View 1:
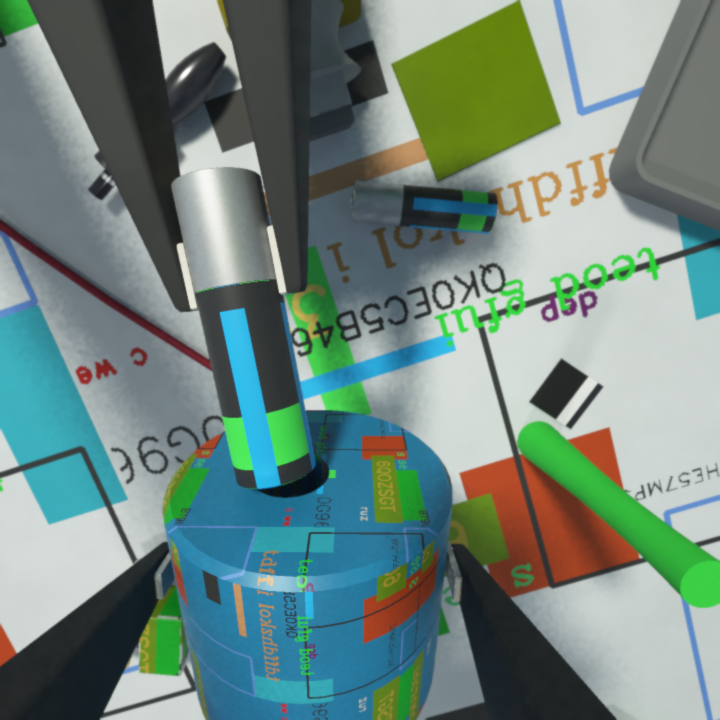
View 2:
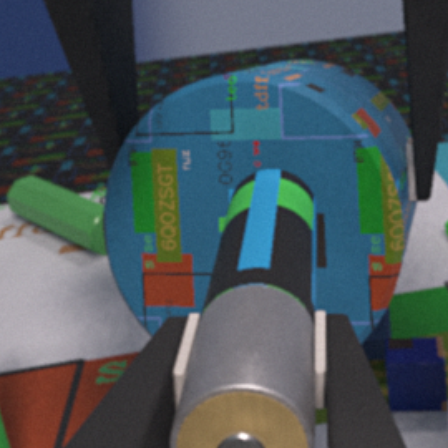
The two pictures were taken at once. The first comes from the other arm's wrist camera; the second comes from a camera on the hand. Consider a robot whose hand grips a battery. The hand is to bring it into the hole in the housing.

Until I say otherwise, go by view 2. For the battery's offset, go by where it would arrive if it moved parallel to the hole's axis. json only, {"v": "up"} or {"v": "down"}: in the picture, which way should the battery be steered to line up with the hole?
{"v": "down"}

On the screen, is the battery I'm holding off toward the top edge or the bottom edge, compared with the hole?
top

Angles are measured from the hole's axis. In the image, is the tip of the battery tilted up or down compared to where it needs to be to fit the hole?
up

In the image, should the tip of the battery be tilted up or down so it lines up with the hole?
down

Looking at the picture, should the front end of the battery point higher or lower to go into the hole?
lower

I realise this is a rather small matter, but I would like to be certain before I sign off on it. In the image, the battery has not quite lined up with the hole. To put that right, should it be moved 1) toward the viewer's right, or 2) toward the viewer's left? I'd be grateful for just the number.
2

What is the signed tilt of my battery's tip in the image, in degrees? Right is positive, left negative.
-11°

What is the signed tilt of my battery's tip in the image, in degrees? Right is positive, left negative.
-11°
